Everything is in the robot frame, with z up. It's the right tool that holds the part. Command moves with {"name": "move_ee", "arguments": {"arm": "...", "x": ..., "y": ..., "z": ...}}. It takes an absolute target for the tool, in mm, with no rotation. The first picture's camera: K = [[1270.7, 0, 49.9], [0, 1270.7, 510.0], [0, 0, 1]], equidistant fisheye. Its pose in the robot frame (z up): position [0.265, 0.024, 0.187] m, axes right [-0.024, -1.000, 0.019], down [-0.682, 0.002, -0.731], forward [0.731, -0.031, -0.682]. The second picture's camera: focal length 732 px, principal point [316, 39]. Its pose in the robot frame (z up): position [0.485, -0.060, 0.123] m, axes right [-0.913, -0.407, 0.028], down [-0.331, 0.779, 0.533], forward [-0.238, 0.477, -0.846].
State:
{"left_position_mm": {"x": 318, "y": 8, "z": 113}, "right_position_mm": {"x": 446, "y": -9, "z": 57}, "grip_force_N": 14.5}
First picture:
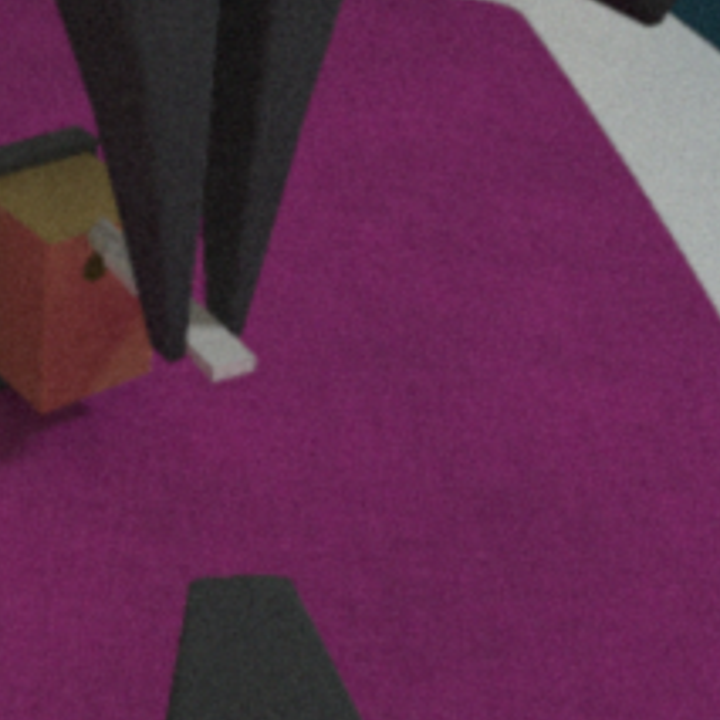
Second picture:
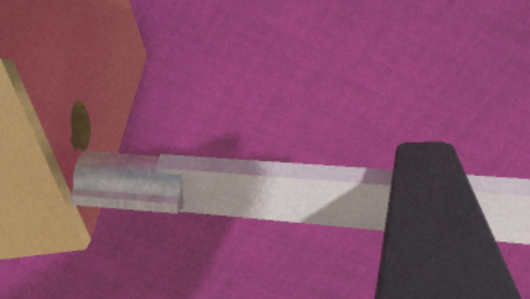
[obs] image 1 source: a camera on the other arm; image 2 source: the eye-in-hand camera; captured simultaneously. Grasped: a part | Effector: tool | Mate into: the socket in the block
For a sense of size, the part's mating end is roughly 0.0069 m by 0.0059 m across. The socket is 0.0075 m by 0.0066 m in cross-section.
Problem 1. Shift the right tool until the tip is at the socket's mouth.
{"name": "move_ee", "arguments": {"arm": "right", "x": 448, "y": -8, "z": 48}}

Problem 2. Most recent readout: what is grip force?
14.5 N
